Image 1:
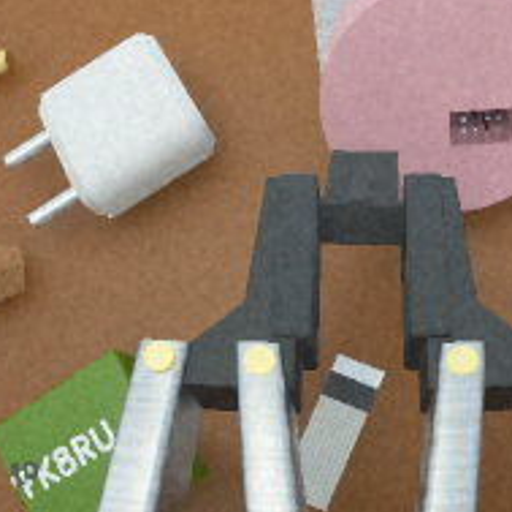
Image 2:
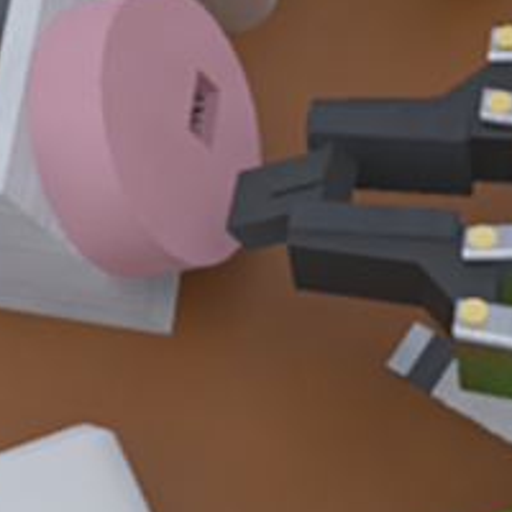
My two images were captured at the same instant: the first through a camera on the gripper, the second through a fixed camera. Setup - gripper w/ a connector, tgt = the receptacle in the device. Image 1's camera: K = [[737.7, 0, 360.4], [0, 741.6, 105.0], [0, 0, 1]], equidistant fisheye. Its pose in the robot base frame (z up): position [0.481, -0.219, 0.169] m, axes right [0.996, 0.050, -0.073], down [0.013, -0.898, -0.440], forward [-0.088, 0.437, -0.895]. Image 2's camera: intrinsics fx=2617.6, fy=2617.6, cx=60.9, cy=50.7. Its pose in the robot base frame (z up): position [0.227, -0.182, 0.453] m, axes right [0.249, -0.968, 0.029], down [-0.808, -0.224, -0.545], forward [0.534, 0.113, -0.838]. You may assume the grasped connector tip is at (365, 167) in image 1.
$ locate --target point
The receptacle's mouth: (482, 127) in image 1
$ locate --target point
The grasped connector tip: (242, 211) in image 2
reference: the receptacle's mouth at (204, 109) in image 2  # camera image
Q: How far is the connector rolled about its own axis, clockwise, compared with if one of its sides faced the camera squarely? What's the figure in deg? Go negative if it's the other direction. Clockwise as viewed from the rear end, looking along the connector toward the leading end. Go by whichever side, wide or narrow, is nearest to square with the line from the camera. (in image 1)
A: -3.6
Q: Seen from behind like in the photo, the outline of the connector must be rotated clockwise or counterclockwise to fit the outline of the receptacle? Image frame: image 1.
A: counterclockwise
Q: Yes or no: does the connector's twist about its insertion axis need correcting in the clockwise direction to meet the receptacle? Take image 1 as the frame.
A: No
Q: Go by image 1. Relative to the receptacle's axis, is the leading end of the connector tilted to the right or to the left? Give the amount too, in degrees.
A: 0.7 degrees right
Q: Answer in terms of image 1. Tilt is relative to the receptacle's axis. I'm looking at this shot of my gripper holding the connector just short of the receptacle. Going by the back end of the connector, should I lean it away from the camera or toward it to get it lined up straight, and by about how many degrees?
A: Away from the camera, 5.2°
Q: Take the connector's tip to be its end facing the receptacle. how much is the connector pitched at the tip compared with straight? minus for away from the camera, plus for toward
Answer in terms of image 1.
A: -5.2°
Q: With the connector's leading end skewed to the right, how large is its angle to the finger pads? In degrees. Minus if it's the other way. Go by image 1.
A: +2.3
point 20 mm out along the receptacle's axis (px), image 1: (496, 178)
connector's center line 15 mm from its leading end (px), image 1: (362, 205)
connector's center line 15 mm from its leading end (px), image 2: (307, 195)
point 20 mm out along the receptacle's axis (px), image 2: (294, 88)
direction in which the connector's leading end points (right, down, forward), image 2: [-0.75, 0.24, 0.62]
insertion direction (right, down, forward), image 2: [-0.80, 0.21, 0.56]
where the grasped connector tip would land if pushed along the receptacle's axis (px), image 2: (189, 222)
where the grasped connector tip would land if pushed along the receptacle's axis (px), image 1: (365, 138)
